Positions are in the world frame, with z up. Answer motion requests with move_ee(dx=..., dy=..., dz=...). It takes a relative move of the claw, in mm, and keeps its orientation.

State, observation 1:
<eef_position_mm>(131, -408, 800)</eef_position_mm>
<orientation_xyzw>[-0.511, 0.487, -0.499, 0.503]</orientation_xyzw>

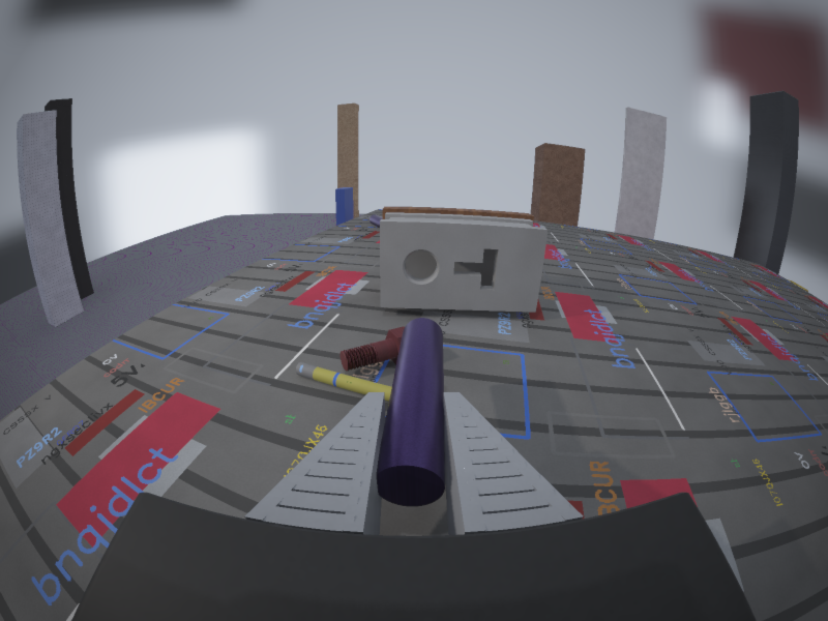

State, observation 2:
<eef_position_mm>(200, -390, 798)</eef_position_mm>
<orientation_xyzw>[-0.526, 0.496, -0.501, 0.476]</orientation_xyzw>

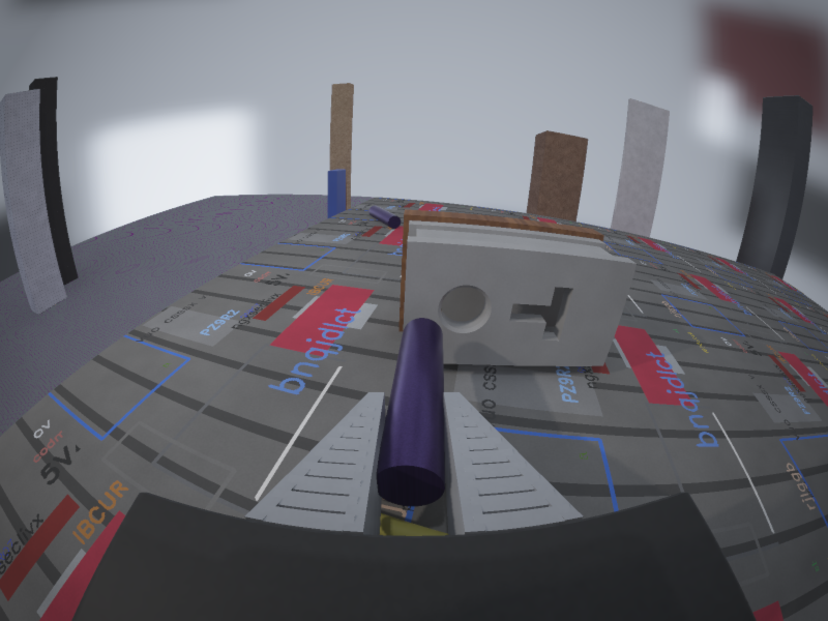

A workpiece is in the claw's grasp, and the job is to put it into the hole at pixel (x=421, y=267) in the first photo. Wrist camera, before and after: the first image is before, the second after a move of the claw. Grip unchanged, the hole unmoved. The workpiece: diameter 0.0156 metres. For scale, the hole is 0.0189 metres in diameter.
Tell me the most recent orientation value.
[-0.526, 0.496, -0.501, 0.476]
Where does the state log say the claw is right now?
(200, -390, 798)
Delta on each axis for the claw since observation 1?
(69, 18, -2)
